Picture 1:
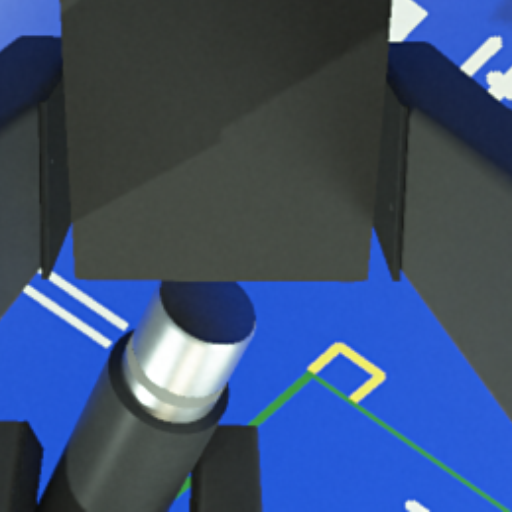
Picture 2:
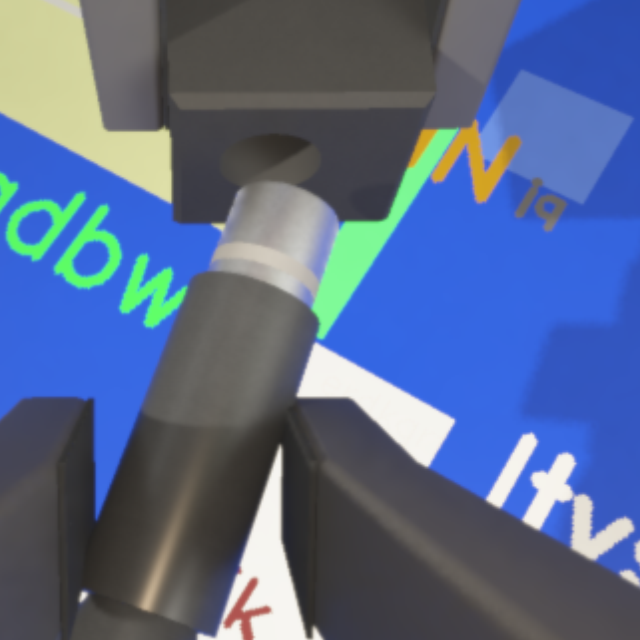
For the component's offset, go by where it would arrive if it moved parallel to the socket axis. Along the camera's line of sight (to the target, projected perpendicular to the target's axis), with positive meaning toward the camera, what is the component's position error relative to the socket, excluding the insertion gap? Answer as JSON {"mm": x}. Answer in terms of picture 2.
{"mm": 4.8}

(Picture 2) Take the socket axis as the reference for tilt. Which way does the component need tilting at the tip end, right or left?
Left

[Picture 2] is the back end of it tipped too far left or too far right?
left

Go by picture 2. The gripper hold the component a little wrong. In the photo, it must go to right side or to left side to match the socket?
Left side

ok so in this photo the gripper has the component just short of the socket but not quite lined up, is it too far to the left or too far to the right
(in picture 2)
too far to the right

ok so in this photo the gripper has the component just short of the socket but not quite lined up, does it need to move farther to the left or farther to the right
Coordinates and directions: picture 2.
farther to the left
